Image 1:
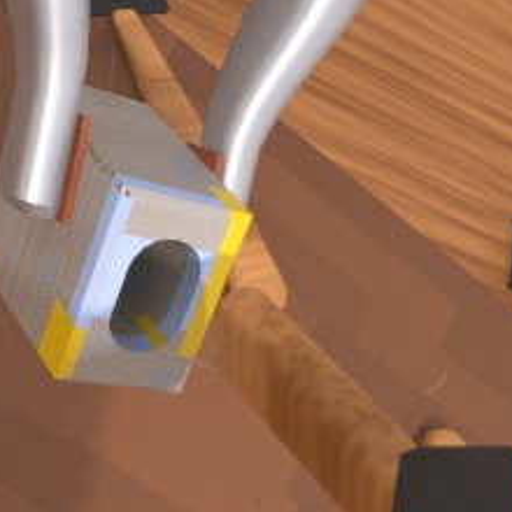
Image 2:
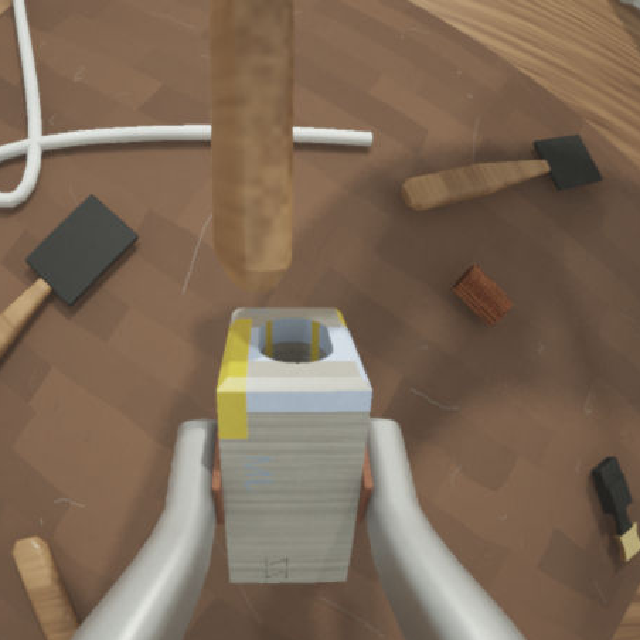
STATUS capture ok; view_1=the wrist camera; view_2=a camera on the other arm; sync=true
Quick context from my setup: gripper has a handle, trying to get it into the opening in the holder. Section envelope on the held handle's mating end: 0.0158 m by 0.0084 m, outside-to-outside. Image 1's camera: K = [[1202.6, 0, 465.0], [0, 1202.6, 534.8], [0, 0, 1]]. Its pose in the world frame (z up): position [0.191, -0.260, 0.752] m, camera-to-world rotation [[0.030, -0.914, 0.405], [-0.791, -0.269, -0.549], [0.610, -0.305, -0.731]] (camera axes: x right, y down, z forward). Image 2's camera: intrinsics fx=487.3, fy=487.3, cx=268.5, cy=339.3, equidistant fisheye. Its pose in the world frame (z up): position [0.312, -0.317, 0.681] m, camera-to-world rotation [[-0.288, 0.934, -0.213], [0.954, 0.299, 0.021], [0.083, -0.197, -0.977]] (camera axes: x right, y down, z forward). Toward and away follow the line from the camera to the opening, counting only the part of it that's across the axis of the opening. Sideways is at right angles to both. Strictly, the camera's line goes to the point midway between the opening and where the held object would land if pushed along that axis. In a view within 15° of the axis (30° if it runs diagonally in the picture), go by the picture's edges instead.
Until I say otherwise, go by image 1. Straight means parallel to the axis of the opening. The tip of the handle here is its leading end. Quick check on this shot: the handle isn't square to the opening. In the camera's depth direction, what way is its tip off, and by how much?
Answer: Away from the camera, 2°
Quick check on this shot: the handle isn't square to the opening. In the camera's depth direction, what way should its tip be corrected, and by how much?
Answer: Toward the camera, 2°
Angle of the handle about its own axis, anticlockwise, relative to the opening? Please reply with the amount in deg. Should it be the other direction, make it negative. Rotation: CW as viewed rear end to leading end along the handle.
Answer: 25
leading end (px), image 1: (231, 322)
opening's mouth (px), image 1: (155, 297)
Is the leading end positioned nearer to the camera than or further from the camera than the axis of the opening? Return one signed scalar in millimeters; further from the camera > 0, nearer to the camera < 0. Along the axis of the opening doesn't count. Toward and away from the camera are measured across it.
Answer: 4
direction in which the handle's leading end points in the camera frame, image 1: [-0.56, -0.58, 0.59]
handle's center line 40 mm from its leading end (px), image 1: (372, 473)
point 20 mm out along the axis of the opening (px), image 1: (212, 370)
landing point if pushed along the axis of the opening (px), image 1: (202, 287)
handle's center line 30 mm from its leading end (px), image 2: (249, 75)
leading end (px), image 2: (251, 282)
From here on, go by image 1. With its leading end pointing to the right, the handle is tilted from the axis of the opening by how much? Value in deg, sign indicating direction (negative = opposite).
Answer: -2
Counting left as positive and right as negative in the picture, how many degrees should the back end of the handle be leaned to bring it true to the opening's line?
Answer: 2°
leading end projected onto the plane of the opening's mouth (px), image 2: (252, 345)
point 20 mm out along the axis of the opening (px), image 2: (296, 214)
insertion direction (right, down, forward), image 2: [0.00, 0.92, 0.38]
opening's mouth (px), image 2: (294, 338)
